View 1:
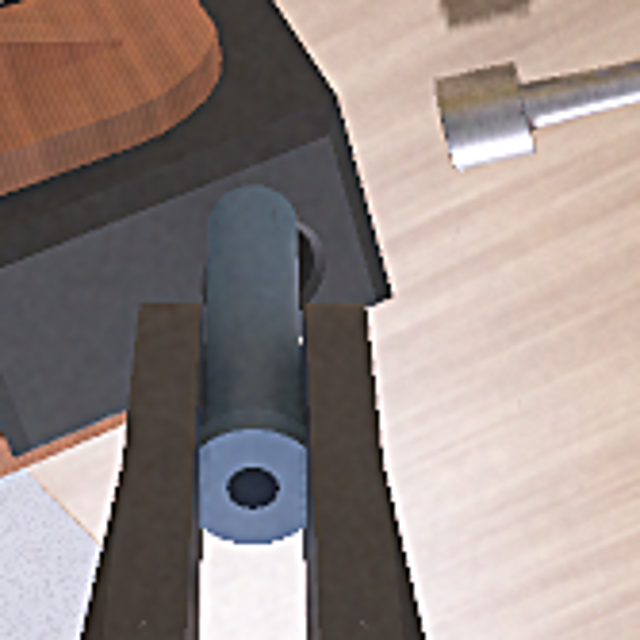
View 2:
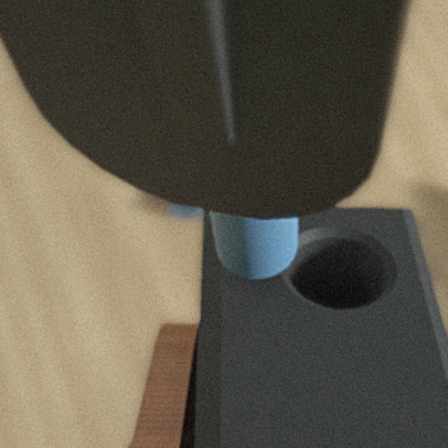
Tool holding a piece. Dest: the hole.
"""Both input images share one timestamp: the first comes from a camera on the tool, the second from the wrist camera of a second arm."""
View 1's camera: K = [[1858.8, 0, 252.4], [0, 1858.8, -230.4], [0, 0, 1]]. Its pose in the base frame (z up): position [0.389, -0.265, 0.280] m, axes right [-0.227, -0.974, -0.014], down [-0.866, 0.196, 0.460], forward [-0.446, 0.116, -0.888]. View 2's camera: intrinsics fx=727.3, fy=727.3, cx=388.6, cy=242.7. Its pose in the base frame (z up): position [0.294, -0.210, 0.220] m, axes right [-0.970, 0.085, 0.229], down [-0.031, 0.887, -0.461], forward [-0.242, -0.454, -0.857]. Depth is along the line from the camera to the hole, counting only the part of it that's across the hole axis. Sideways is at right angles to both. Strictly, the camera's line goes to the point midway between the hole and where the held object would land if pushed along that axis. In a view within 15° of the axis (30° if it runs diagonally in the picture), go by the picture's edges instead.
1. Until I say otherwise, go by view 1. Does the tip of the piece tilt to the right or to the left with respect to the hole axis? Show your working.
Tip at [252, 222]
30 mm back along its center line: [252, 486]
If it were straight, that would be at [383, 473]
The difference has a component of 121.6 px to the left
At about 15.16 px/mm, that's 121.6 / 15.16 = 8.0 mm
Its rear end leans asin(8.0 / 30) = 15° that way, so its tip points to the right
So: right
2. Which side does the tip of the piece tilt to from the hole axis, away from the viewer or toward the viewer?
away
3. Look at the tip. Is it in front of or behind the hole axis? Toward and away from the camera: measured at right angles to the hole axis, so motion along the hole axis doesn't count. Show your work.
View 1: tip at [252, 222], hole at [264, 274]
View 2: tip at [257, 243], hole at [339, 266]
Let g be the gap along the axis, d the offset away from view 1's camera, and s the offset to the right in view 1
s ≈ 1.1 mm
In view 1 it looks -4.0 mm out along the axis: 0.64 g + 0.77 d = -4.0
In view 2 it looks -7.5 mm across the axis (right is positive): 0.94 d - 0.35 s = -7.5
Solving: g = 2.9 mm, d = -7.6 mm
So: in front
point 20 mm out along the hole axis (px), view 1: [343, 430]
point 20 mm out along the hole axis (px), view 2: [368, 79]
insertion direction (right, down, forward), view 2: [-0.16, 0.72, 0.67]
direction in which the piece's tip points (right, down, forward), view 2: [-0.12, 0.50, 0.86]
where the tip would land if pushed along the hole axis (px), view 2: [256, 265]
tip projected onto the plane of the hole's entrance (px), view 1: [242, 203]
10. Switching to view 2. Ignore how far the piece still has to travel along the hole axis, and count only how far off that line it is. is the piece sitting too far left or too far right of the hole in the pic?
too far left
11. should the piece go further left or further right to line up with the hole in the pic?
further right
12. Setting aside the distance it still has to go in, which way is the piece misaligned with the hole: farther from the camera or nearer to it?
Nearer
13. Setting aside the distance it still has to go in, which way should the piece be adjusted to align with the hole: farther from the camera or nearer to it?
Farther
